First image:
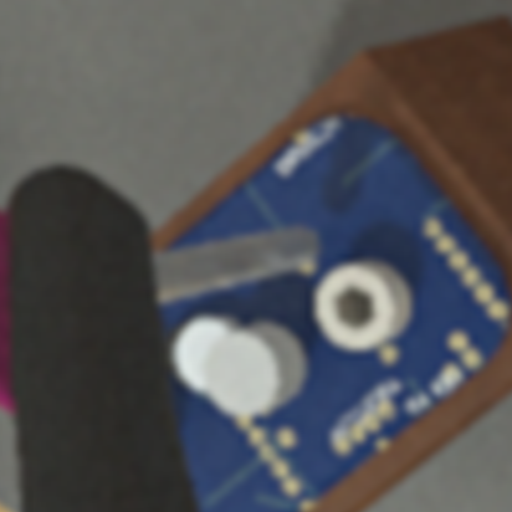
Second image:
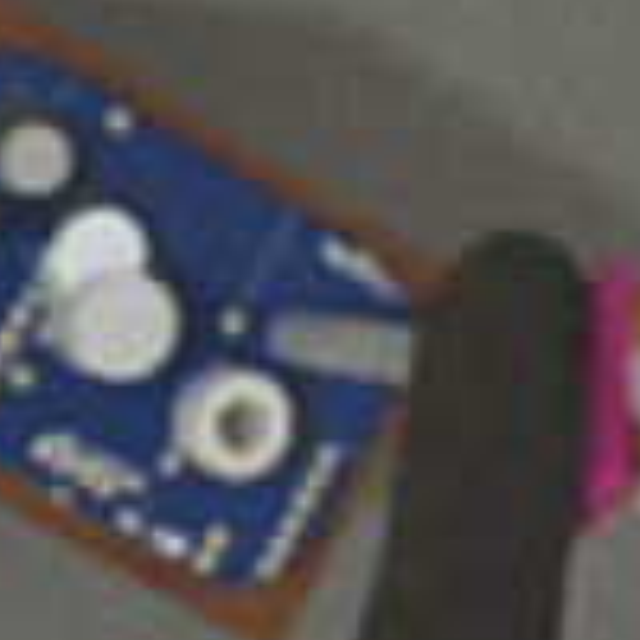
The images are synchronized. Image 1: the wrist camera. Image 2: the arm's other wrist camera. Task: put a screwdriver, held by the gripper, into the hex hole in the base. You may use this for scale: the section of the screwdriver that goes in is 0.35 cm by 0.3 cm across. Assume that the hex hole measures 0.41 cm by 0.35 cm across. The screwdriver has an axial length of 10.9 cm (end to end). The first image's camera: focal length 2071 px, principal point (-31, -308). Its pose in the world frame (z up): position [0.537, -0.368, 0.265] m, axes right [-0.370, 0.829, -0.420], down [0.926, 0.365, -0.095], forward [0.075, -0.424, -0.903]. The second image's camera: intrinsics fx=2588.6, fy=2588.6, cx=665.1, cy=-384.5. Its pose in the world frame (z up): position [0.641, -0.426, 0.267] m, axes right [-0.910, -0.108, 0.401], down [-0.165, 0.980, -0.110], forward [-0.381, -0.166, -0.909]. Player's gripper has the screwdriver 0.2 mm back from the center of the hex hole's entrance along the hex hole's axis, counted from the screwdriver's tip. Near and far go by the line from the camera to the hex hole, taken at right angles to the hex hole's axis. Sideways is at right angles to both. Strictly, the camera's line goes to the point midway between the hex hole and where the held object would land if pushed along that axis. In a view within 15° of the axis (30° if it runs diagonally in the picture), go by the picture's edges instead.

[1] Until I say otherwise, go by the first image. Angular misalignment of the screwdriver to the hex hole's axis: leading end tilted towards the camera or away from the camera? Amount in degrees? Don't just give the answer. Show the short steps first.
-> If it were straight, the screwdriver would be seen about 20° from end-on
It's seen about 20° from end-on
Its back end leans 20 - 20 = 0°
Final answer: 0 degrees
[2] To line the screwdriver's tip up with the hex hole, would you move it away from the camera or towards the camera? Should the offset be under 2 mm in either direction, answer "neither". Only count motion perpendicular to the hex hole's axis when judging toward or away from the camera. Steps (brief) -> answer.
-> The first image: leading end at (303, 245), hex hole at (354, 307)
The second image: leading end at (288, 336), hex hole at (242, 425)
Let g be the gap along the axis, d the offset away from the first image's camera, and s the offset downward in the first image
s ≈ -6.2 mm
In the first image it looks 2.4 mm out along the axis: 0.32 g + 0.95 d + 0.05 s = 2.4
In the second image it looks 1.1 mm out along the axis: 0.31 g - 0.79 d - 0.53 s = 1.1
Solving: g = 0.1 mm, d = 2.8 mm
Final answer: towards
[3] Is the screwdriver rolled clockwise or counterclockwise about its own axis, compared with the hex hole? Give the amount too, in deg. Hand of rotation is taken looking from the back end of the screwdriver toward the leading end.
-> Hard to tell from this view: somewhere between 15 degrees clockwise and 17 degrees counterclockwise. I'd look again from closer, or from another side.
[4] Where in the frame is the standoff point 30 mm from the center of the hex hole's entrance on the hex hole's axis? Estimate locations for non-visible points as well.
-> (232, 347)
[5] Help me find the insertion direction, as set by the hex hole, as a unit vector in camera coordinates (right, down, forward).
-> [0.47, 0.16, 0.87]
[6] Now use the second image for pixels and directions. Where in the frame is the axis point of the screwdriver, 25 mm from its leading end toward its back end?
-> (409, 356)
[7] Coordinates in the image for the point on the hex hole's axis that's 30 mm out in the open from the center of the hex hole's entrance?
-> (389, 471)
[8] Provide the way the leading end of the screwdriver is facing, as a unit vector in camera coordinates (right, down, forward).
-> [-0.43, 0.19, 0.88]
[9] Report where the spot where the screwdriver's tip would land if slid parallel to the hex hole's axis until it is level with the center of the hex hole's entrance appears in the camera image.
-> (287, 336)
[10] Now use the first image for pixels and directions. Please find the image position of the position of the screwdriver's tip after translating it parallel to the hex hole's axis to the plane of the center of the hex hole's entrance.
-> (304, 245)
